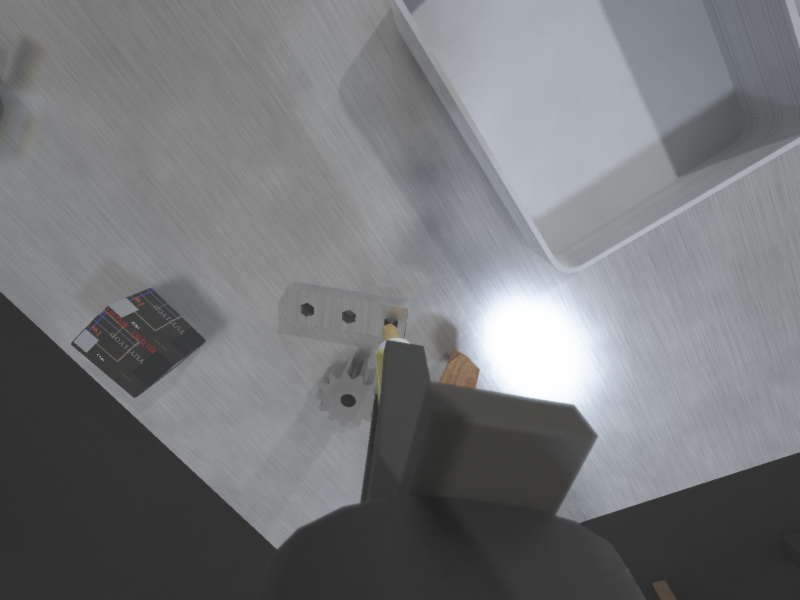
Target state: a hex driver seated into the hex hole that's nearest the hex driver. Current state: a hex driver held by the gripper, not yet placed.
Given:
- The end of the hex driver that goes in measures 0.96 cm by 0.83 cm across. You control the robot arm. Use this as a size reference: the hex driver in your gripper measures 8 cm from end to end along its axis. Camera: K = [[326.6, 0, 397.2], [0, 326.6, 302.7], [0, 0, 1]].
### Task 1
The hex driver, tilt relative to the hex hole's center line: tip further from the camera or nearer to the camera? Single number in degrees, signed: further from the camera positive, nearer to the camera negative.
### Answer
+5

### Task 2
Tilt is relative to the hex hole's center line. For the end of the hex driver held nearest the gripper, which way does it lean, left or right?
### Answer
right

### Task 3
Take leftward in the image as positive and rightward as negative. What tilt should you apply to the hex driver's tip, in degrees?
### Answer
-11°

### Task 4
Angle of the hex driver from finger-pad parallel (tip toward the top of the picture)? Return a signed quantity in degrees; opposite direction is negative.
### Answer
-4
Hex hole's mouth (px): (390, 323)
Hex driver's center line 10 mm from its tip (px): (390, 336)
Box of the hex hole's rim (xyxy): [383, 316, 398, 330]
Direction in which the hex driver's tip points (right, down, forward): [-0.12, -0.32, 0.94]
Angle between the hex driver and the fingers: 7°
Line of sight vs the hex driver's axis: 24°
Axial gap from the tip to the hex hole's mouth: 8.6 mm
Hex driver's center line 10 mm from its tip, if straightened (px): (387, 337)
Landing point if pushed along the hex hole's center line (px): (390, 324)
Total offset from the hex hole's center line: 0.2 mm
